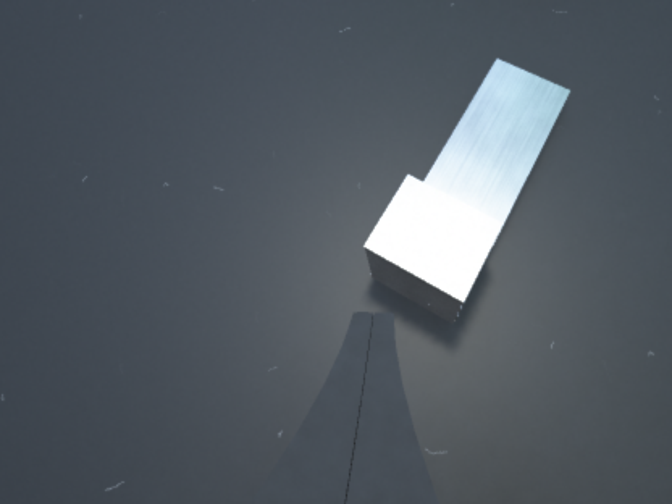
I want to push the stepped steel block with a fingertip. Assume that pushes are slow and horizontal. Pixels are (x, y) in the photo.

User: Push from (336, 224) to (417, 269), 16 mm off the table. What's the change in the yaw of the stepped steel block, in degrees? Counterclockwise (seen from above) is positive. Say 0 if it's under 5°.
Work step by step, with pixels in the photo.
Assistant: In the photo, it goes mostly right.
The center of mass is at (458, 207). Projected to the push's height, it's at (457, 211).
The push's line passes below the center of mass.
Pushing right, below the center of mass, turns it counterclockwise.
Answer: 23
